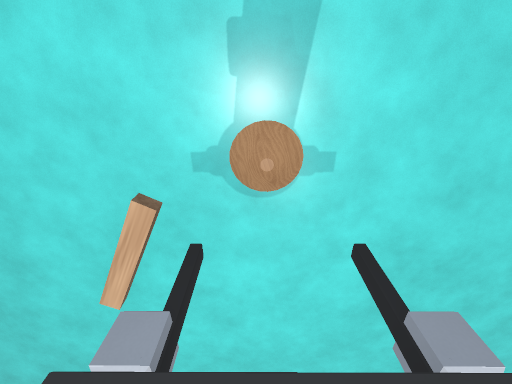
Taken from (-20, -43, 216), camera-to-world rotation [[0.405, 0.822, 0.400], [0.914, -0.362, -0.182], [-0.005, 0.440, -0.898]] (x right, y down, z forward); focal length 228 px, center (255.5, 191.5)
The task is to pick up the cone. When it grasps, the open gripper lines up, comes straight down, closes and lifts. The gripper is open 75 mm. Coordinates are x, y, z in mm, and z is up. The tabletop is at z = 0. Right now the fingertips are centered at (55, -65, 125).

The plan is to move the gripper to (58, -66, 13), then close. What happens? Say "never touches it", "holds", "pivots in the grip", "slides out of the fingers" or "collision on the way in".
slides out of the fingers
